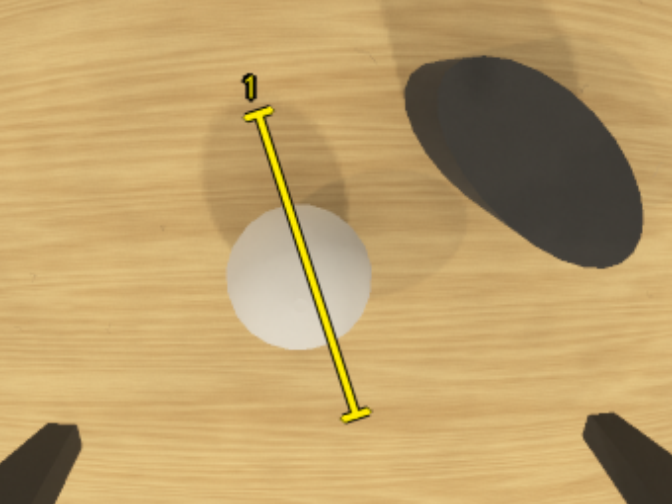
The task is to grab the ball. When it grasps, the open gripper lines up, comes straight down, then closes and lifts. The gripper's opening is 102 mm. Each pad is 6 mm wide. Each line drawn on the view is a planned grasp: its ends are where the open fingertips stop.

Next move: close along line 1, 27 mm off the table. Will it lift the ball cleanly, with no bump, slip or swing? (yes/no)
yes
